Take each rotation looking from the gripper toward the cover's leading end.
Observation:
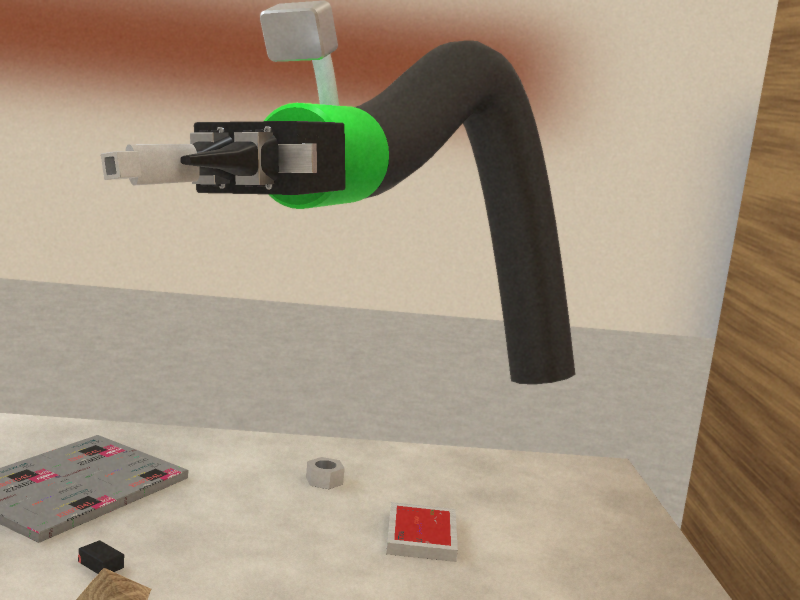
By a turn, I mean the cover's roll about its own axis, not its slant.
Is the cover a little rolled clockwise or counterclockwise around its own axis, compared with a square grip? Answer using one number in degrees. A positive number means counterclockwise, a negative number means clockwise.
-7
